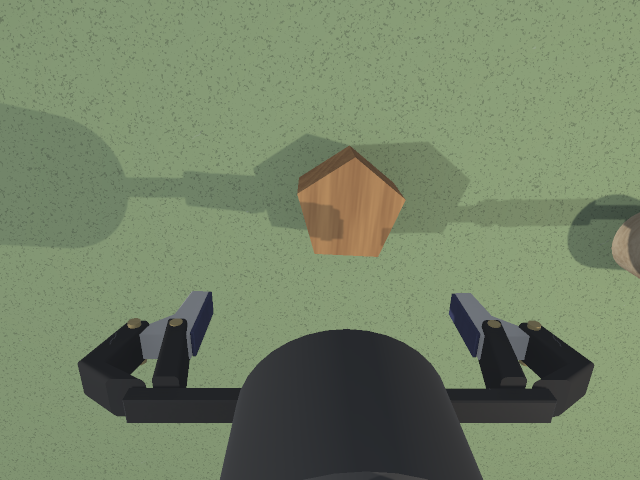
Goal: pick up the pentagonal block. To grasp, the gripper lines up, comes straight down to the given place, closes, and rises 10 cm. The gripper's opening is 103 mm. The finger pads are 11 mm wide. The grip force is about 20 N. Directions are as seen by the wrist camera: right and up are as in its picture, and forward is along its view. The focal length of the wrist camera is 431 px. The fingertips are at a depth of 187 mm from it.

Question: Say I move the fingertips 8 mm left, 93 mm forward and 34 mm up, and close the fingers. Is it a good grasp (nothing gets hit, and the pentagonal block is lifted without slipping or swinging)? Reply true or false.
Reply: true

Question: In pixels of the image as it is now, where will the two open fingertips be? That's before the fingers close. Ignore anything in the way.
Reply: (236, 228) and (395, 230)

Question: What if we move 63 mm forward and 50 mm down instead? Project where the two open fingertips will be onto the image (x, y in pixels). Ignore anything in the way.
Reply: (240, 372) and (417, 373)

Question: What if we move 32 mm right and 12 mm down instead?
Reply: (288, 329) and (524, 330)
